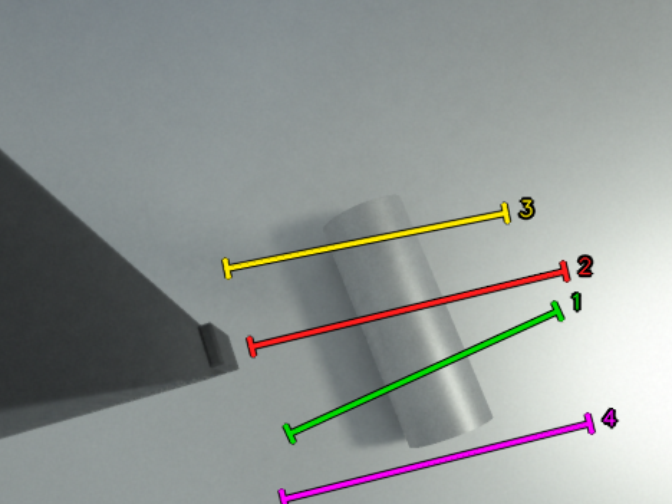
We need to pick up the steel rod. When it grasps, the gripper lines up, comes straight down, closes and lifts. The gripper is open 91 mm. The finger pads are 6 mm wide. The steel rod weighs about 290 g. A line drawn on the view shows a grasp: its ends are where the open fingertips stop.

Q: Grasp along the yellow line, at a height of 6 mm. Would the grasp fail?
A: No.
